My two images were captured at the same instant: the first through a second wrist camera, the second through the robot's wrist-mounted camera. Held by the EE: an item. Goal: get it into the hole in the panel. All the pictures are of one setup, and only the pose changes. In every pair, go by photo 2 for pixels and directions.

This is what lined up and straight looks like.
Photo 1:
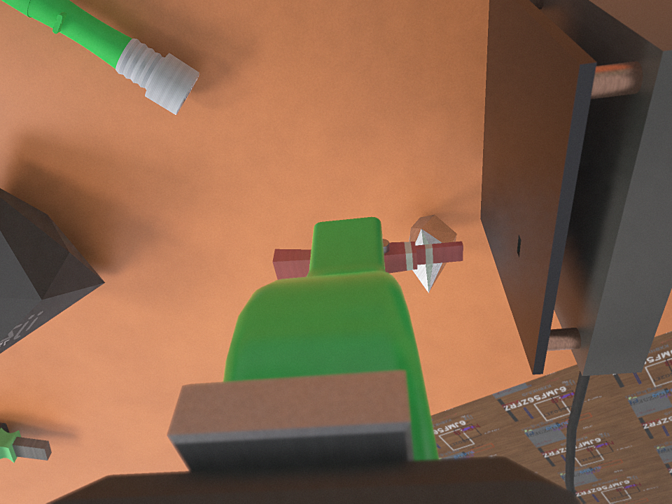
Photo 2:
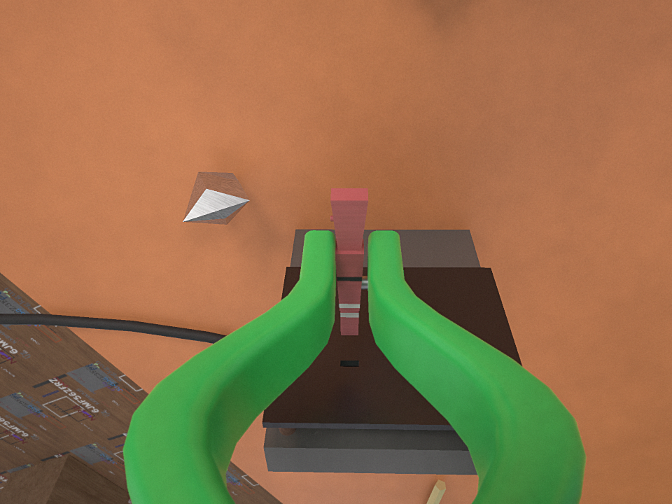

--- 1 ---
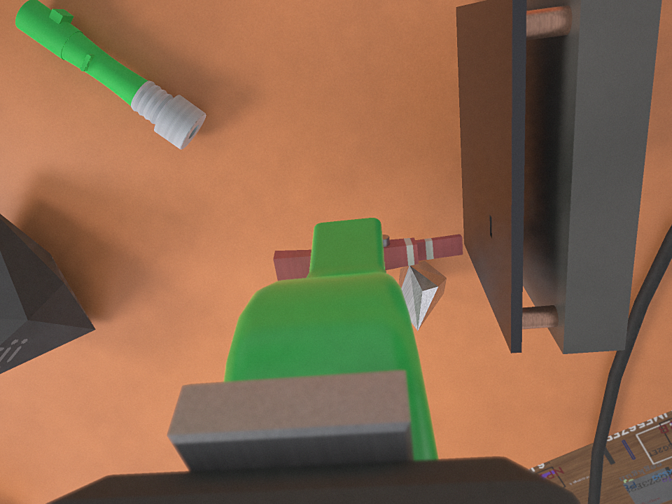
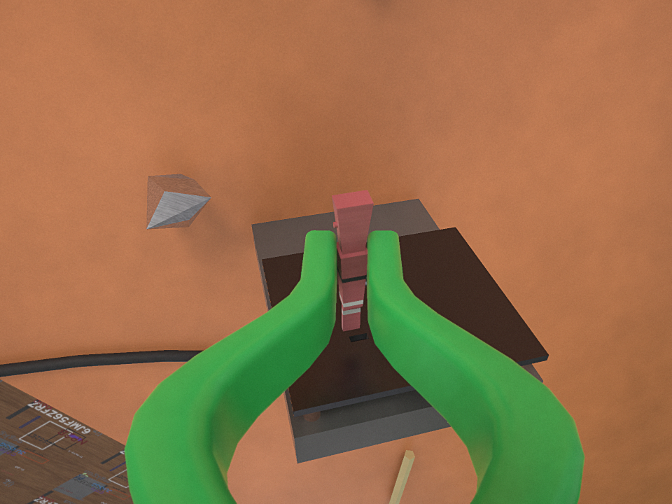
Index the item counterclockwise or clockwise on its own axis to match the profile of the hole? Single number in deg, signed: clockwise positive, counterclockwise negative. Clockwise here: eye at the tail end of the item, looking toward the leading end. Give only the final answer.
-1
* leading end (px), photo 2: (350, 327)
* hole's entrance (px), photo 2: (358, 337)
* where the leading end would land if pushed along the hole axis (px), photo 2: (350, 345)

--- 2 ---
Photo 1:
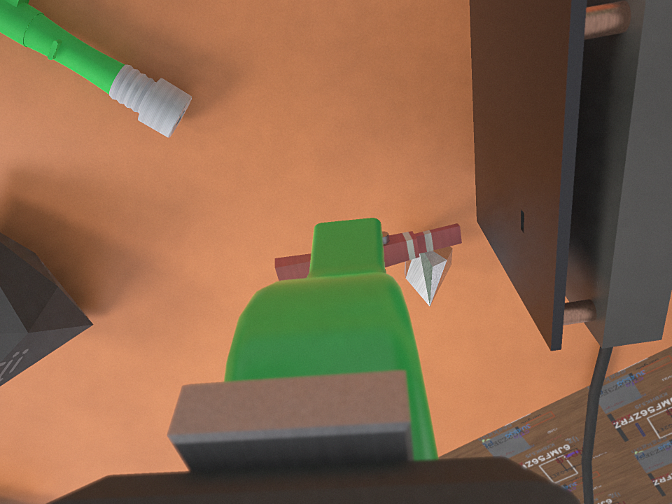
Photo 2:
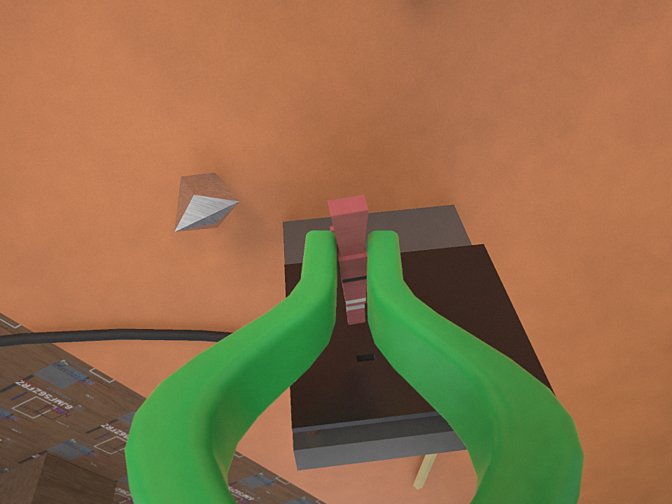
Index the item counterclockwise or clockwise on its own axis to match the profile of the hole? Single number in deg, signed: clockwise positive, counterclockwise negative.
3
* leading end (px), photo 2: (356, 321)
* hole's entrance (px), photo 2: (365, 357)
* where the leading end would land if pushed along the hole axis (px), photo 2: (357, 350)

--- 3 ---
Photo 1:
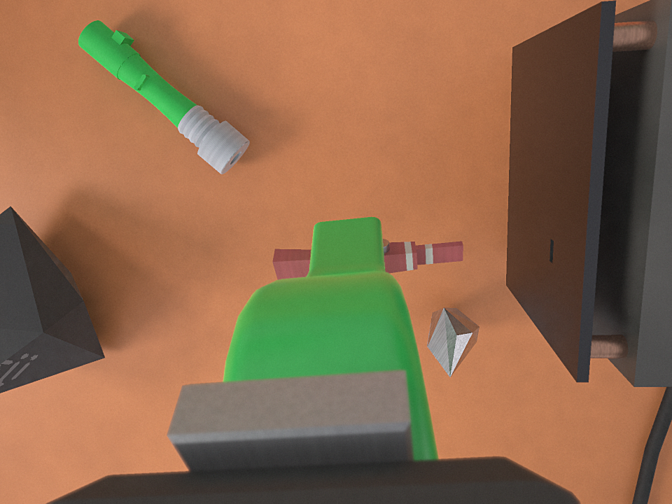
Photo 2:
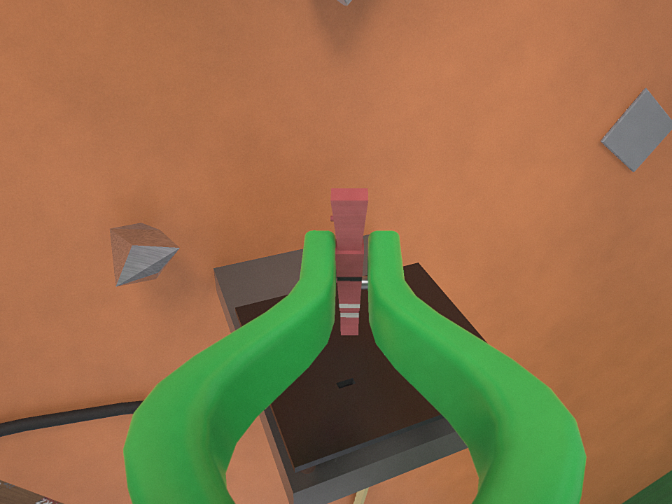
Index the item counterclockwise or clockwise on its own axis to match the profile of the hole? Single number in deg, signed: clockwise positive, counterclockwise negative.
-24
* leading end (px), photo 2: (349, 333)
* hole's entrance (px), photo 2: (346, 383)
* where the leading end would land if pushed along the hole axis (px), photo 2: (345, 380)

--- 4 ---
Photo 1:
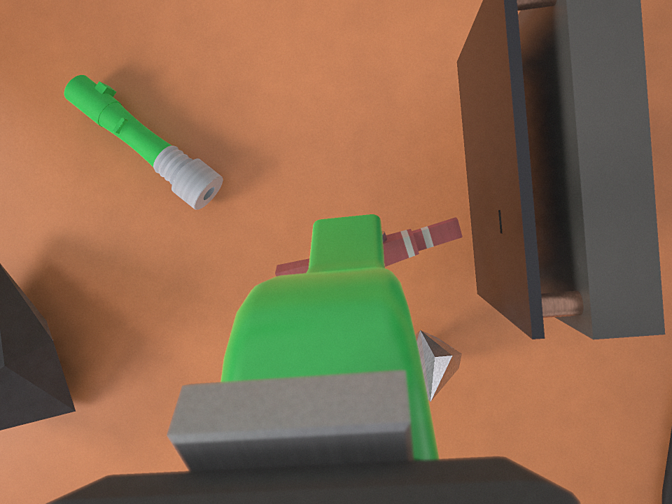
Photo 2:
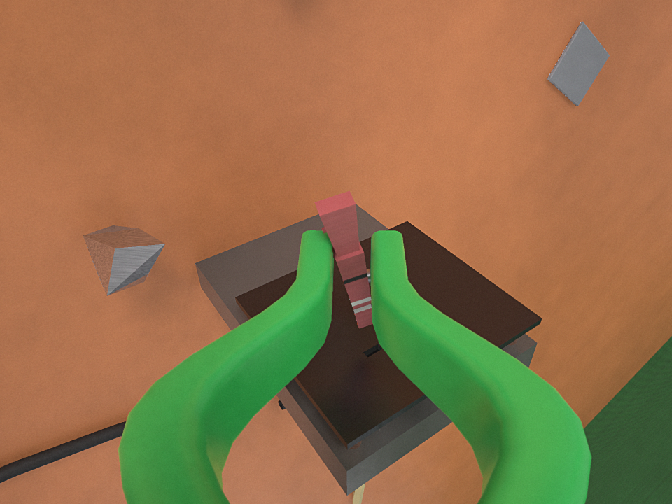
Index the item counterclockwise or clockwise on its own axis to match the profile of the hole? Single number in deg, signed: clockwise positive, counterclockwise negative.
-20
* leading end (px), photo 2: (366, 323)
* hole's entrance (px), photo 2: (372, 350)
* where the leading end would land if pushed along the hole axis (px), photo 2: (365, 344)
